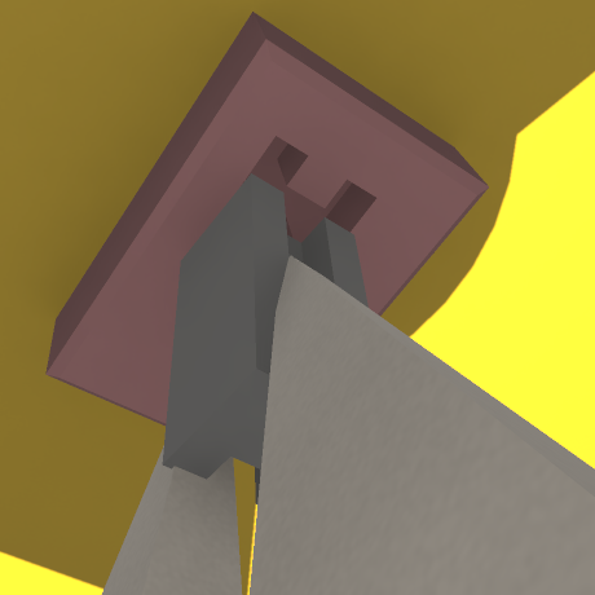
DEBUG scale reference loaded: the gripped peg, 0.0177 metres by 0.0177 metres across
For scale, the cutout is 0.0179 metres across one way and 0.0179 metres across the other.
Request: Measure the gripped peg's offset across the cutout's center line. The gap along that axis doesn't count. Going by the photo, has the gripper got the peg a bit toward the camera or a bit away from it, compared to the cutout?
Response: A bit away from the camera, 1.7 mm.

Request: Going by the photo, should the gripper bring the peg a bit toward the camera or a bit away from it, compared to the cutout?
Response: A bit toward the camera, 1.7 mm.

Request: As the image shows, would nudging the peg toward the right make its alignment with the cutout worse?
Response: No

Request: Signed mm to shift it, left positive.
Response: -4.6 mm

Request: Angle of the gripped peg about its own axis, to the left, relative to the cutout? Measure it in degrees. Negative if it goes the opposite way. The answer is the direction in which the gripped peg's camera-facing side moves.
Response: -1

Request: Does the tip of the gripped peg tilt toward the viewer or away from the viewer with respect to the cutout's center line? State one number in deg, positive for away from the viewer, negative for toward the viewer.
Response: -6

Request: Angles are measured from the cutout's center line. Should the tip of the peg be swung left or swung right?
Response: It should be swung left.

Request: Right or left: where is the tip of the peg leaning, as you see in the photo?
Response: right
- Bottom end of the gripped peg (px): (266, 248)
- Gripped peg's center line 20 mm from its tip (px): (271, 344)
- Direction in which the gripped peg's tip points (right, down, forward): [-0.02, -0.62, 0.78]
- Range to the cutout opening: 11.8 cm
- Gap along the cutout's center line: 3.6 mm
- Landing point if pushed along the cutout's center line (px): (263, 236)
